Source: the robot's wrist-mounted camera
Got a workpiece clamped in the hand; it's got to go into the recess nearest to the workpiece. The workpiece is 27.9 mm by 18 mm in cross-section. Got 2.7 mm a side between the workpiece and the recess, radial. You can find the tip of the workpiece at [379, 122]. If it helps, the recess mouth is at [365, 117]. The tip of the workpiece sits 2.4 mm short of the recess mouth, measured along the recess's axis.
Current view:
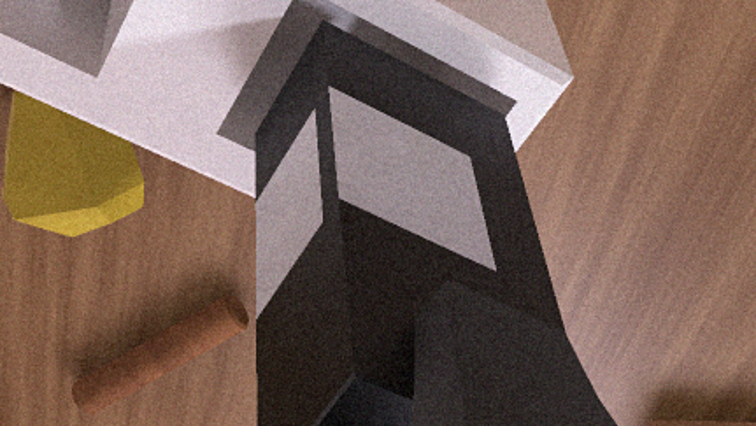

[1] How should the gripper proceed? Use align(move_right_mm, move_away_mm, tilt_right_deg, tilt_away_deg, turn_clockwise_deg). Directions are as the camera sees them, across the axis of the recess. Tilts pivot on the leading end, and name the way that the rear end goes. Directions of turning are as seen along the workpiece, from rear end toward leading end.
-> align(-1.7, 0.3, 0, 0, 0)
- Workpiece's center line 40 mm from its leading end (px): [406, 314]
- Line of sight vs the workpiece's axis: 31.0 degrees
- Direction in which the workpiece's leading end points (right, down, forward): [-0.02, -0.72, 0.69]
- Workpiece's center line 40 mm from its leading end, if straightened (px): [405, 314]
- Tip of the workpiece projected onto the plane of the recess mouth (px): [378, 113]
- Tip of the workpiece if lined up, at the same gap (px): [366, 126]
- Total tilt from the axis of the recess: 0.2 degrees
